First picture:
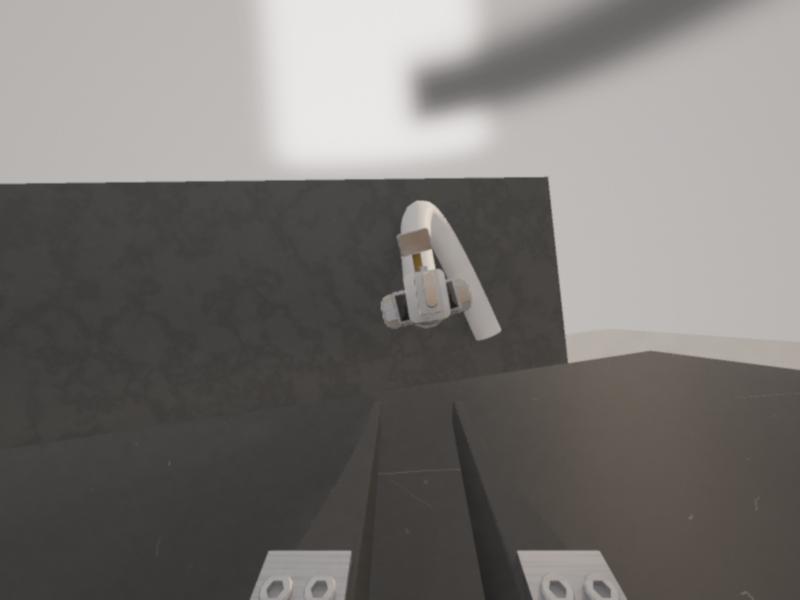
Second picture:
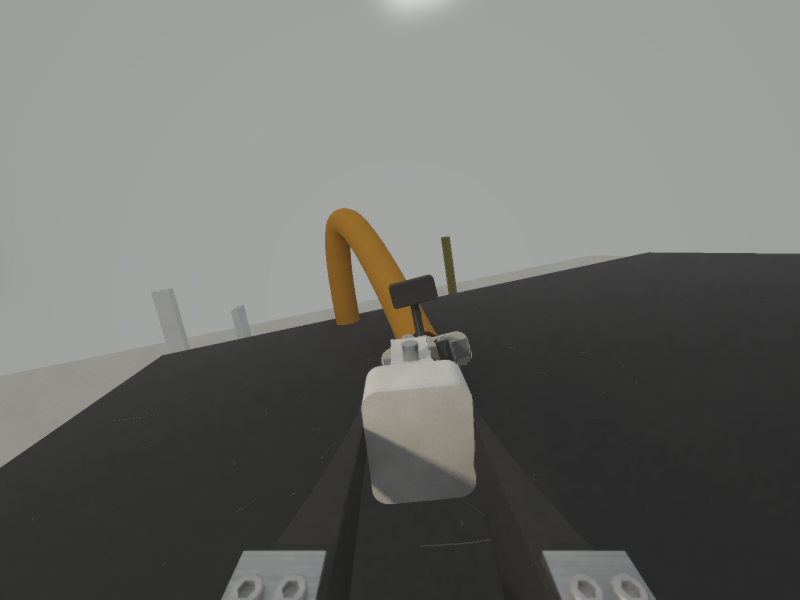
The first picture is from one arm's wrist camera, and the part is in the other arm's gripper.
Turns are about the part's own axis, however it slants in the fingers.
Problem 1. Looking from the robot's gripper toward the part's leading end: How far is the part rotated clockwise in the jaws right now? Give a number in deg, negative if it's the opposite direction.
-5

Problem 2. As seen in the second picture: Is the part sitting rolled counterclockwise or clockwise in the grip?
Counterclockwise

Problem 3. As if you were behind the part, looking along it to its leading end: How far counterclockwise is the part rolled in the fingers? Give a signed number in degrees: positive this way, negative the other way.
5
